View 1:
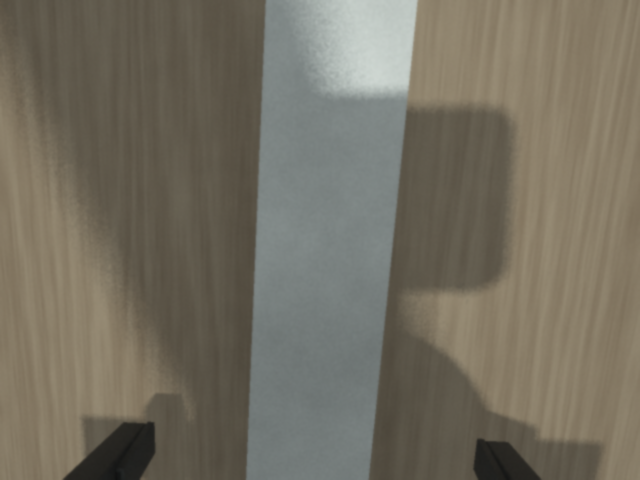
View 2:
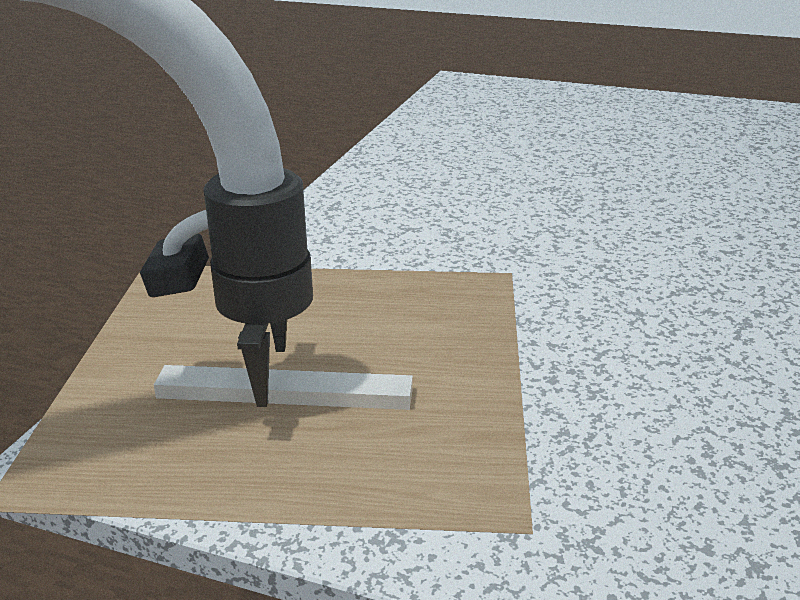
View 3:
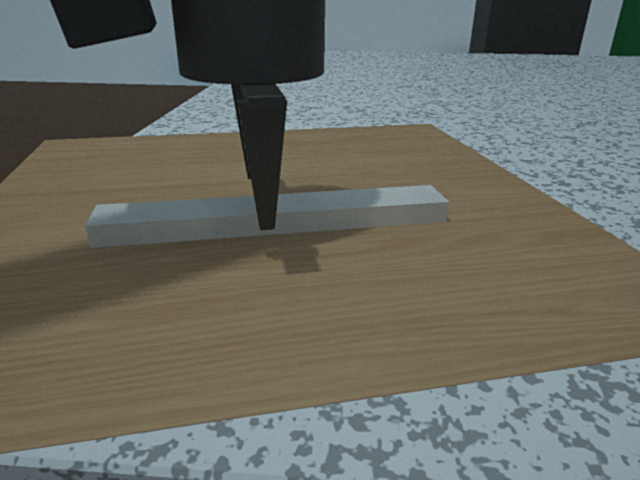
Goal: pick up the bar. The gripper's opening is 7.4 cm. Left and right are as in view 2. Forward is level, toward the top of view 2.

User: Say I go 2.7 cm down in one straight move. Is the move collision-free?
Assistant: No
